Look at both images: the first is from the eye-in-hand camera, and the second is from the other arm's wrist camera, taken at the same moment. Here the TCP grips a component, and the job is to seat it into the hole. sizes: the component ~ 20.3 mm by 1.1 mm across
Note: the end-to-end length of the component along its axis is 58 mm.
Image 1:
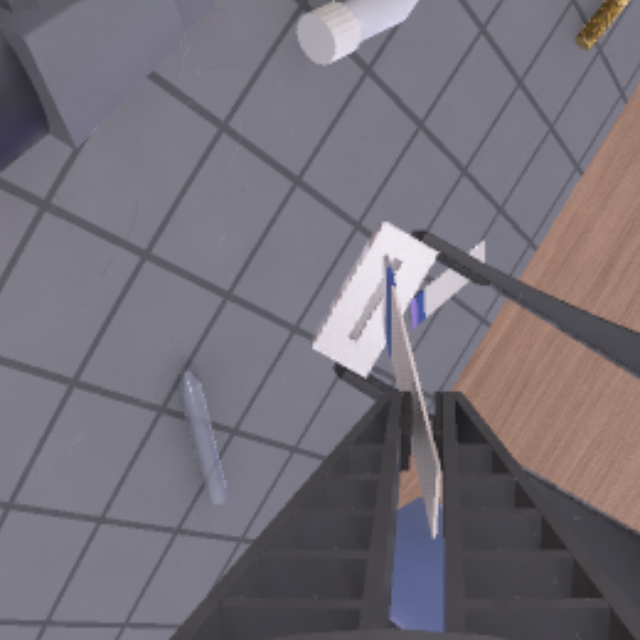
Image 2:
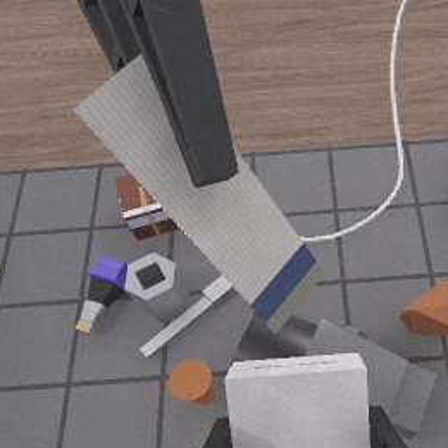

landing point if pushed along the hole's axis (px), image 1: (380, 290)
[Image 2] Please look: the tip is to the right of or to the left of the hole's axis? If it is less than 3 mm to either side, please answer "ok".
ok
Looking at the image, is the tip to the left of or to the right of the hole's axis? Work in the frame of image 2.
right
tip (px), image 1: (385, 291)
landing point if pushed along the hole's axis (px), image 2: (304, 363)
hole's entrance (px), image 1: (375, 299)
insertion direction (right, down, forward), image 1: [-0.13, -0.15, 0.98]
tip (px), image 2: (300, 301)
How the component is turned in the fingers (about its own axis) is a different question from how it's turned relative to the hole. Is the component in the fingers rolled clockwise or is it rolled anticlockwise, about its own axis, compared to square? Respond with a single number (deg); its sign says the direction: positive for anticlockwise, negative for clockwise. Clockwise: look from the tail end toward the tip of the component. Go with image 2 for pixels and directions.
-2
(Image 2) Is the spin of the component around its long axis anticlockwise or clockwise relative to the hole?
anticlockwise
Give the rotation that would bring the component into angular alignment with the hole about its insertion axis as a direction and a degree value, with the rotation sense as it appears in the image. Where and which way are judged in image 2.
clockwise 35 deg
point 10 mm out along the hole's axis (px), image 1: (378, 300)
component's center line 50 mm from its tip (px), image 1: (427, 468)
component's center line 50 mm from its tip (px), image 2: (151, 117)
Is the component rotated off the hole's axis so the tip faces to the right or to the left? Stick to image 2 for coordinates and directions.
right
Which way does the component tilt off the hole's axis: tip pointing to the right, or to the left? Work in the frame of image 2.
right
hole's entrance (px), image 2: (295, 364)
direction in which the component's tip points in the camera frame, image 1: [-0.19, -0.73, 0.65]
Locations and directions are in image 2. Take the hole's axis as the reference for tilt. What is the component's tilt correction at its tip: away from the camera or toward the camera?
The tip needs 27° toward the camera.
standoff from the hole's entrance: 15.7 mm
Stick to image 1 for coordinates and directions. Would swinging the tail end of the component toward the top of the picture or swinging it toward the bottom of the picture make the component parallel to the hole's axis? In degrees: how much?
up, 39 deg
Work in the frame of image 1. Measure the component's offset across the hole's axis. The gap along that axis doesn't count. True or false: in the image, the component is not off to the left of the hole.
True
